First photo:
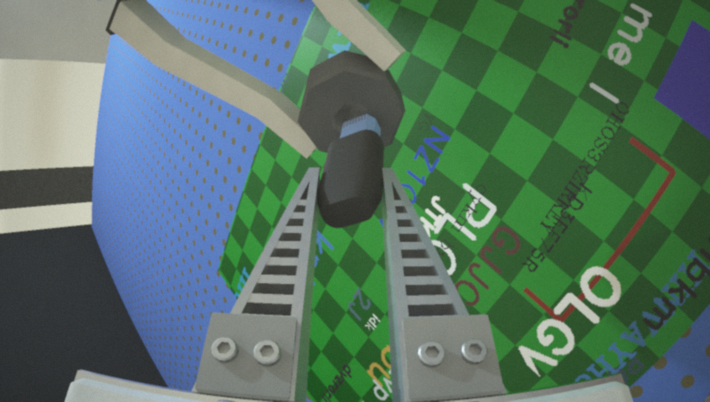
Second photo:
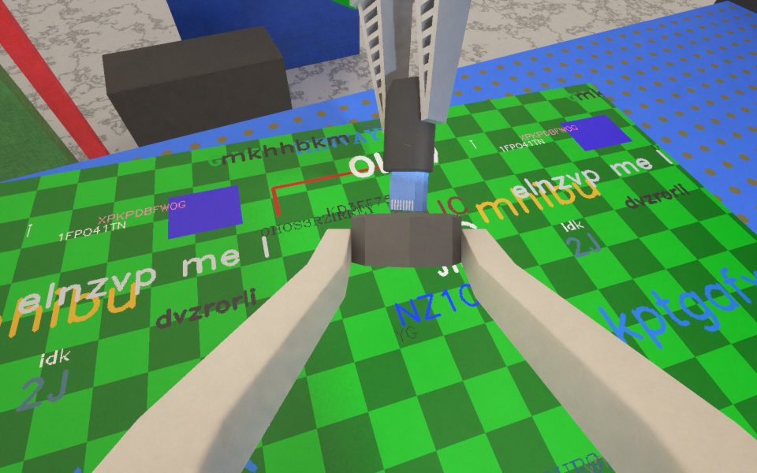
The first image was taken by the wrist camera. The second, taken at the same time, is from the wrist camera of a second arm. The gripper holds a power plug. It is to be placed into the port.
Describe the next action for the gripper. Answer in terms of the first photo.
Swing the power plug's back end 5 degrees to the right, pivoting on its tip. Turn it 26 degrees anticlockwise, as seen from its back end. Shift the power plug 4.3 mm to the left and 3.0 mm nearer to the camera. Then guide it straight in.
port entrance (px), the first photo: (347, 116)
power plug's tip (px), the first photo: (359, 126)
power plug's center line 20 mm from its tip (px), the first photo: (354, 157)
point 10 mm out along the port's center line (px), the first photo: (347, 131)
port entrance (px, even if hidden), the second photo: (407, 215)
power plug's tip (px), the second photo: (406, 211)
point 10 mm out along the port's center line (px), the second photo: (407, 187)
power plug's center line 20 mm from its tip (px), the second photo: (408, 156)
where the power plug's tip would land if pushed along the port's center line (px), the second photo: (406, 215)
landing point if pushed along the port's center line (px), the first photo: (359, 123)

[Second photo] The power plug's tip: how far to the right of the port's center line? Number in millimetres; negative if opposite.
-0.6
